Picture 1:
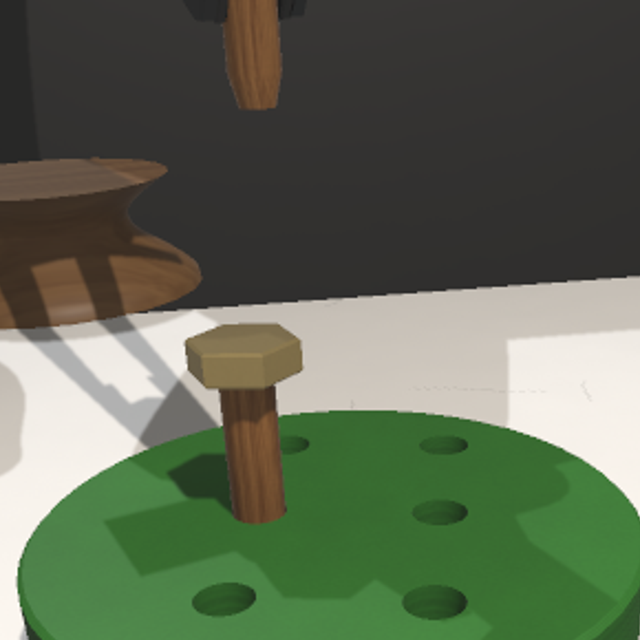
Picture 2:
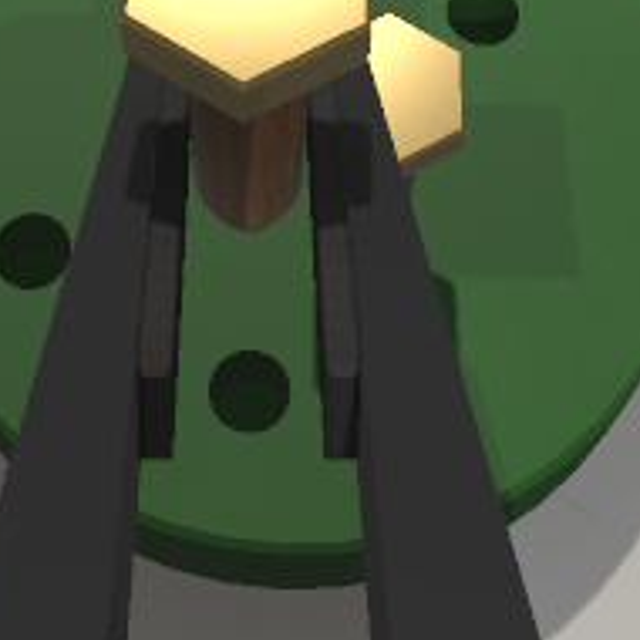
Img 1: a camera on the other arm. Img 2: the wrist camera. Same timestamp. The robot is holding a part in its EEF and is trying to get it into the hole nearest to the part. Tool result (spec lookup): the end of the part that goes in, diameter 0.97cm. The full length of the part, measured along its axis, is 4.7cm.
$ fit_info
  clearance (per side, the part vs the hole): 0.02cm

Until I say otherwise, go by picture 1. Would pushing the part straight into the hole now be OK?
Yes. It's lined up and straight, so push it straight in.
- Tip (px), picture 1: (257, 107)
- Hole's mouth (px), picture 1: (285, 445)
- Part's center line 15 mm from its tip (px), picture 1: (249, 13)
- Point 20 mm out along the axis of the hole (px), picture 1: (278, 353)
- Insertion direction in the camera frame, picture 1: [0.04, 0.88, 0.47]
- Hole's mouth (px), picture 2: (249, 391)
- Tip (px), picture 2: (248, 197)
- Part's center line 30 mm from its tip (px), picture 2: (248, 58)
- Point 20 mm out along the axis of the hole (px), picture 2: (249, 343)
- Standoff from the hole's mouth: 65.7 mm
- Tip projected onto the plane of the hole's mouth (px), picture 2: (249, 390)
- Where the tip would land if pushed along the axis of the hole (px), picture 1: (285, 445)
